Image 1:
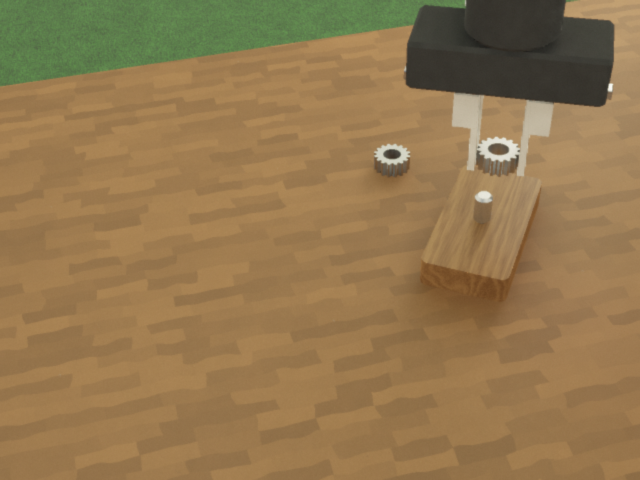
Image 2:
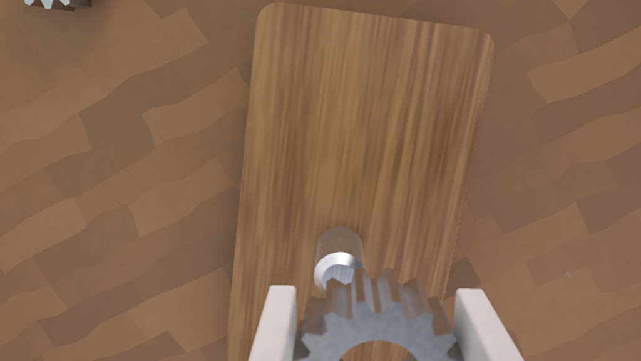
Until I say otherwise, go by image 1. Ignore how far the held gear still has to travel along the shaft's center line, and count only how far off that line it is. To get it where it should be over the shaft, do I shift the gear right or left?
left
